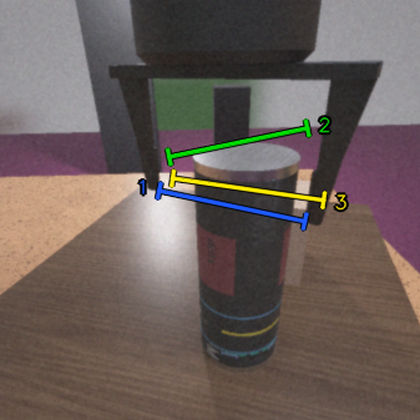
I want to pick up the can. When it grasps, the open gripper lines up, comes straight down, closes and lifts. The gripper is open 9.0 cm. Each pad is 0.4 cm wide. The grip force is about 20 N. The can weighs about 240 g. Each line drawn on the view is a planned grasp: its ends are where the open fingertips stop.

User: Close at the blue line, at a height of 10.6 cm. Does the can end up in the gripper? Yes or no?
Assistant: Yes
